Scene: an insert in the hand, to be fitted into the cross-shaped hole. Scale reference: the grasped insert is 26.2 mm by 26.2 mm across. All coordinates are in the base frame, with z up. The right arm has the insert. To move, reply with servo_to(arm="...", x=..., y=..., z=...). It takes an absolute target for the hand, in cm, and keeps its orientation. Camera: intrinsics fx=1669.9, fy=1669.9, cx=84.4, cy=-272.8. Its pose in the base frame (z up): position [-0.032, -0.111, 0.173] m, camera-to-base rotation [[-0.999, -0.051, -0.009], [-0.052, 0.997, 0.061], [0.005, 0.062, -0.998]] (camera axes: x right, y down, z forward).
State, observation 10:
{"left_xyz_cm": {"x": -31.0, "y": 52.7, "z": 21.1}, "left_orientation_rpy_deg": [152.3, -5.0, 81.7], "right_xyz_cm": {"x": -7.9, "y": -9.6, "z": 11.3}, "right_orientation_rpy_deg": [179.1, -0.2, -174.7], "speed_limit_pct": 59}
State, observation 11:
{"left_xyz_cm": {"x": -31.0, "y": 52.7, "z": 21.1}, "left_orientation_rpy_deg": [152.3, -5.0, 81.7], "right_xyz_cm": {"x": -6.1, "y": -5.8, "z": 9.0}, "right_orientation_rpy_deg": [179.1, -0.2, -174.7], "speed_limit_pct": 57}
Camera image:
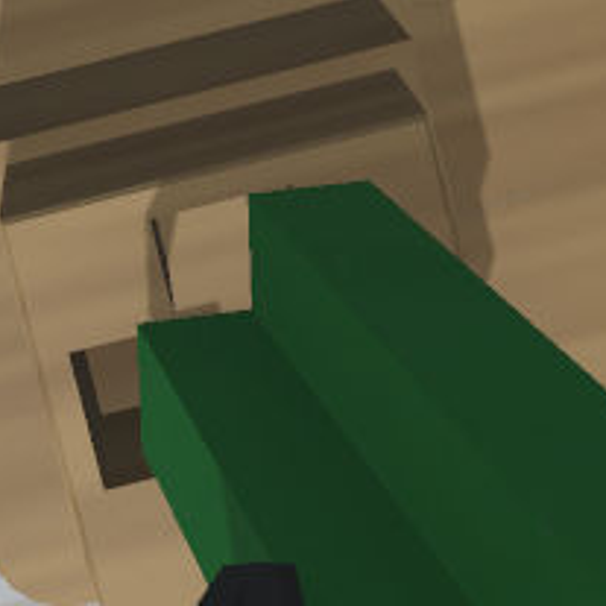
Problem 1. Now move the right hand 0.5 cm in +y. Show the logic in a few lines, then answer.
Now at {"x": -6.1, "y": -5.8, "z": 9.0}
Move by {"x": 0.0, "y": 0.5, "z": 0.0}
x: -6.1 + 0.0 = -6.1
y: -5.8 + 0.5 = -5.3
z: 9.0 + 0.0 = 9.0
Final answer: servo_to(arm="right", x=-6.1, y=-5.3, z=9.0)
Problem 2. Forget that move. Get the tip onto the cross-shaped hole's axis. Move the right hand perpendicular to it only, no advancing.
servo_to(arm="right", x=-5.8, y=-5.4, z=9.0)
